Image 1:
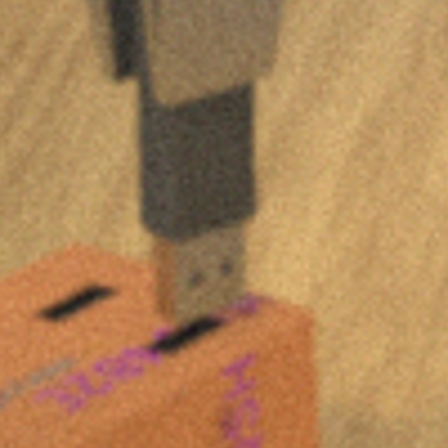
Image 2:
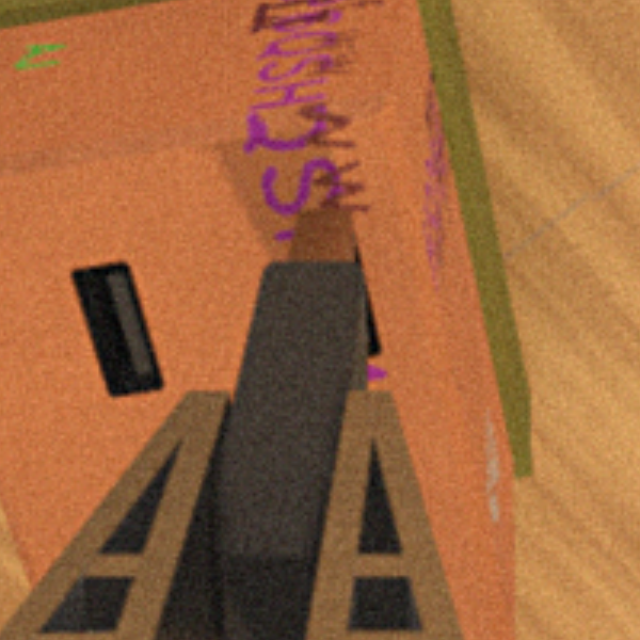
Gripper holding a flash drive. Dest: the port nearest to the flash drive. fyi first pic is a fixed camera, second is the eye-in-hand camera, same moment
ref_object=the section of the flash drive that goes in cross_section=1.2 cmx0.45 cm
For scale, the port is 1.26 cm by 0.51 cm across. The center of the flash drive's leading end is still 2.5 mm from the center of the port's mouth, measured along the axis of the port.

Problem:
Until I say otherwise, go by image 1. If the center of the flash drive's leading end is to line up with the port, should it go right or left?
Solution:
left
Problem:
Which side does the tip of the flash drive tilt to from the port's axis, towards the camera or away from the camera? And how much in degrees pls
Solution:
towards, 1°
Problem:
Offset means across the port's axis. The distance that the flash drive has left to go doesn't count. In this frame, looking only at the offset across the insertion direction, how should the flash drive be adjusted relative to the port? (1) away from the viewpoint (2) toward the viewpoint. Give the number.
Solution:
2
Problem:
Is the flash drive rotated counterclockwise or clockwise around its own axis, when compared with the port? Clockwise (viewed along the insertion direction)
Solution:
clockwise
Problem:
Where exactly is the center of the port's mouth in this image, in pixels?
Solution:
(186, 335)
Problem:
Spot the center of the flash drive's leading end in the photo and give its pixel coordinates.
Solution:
(201, 309)
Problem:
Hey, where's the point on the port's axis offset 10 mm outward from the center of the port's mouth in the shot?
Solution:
(182, 264)
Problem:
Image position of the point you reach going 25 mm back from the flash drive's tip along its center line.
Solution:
(196, 129)
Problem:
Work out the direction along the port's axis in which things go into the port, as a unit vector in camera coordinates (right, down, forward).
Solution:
[0.00, 0.94, 0.34]
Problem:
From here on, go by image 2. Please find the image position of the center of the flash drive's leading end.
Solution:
(327, 275)
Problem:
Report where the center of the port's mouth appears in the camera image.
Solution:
(338, 295)
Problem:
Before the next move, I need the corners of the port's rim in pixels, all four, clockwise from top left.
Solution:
(291, 233), (352, 223), (383, 355), (325, 365)
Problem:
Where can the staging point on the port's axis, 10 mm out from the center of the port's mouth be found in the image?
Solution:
(329, 353)
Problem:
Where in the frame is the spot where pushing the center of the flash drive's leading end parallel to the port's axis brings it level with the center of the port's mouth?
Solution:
(330, 261)
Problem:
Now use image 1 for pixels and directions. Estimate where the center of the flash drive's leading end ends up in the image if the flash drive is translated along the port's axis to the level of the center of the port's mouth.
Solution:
(202, 326)
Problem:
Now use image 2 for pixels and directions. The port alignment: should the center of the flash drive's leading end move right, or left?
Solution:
right
